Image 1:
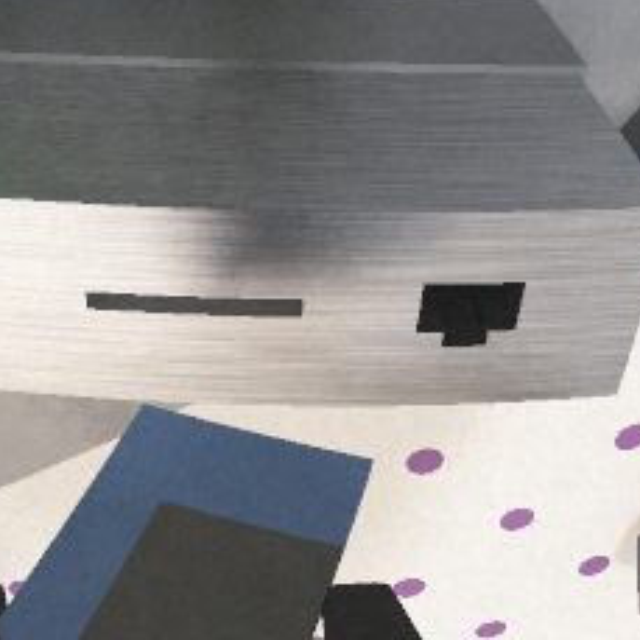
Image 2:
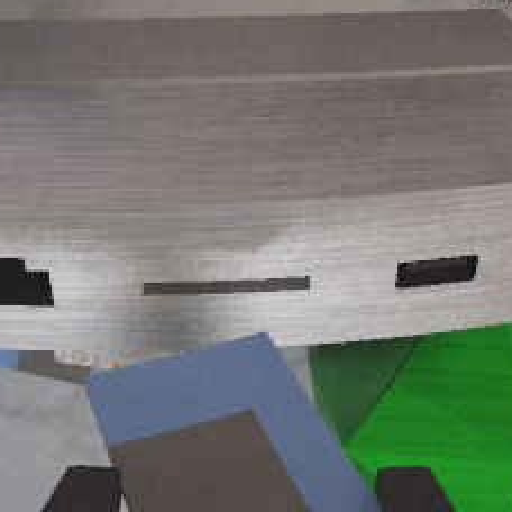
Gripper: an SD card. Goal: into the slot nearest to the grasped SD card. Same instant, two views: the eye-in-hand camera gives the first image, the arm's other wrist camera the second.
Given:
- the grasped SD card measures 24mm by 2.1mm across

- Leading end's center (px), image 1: (255, 438)
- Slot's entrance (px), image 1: (193, 305)
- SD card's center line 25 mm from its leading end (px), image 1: (159, 626)
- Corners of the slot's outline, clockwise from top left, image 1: (85, 291), (303, 299), (301, 317), (86, 308)
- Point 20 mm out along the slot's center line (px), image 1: (183, 428)
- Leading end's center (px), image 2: (176, 358)
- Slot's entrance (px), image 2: (226, 287)
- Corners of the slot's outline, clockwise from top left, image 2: (141, 282), (310, 276), (309, 289), (143, 295)
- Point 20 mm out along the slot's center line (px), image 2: (234, 387)
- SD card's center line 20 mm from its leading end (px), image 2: (234, 476)
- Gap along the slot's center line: 18 mm
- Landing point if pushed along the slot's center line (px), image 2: (176, 271)
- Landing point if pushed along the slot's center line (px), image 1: (255, 330)
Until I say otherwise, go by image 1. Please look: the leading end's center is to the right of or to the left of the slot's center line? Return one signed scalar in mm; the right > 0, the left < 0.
+7
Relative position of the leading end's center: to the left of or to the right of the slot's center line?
Right
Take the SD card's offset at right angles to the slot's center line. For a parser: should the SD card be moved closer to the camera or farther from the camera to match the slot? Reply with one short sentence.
It should be moved closer to the camera.
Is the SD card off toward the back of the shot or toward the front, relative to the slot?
Toward the back
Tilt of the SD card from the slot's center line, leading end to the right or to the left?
Right
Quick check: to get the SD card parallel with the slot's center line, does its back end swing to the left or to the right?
Right
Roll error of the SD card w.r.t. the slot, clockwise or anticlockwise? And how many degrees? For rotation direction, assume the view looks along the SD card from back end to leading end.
0°
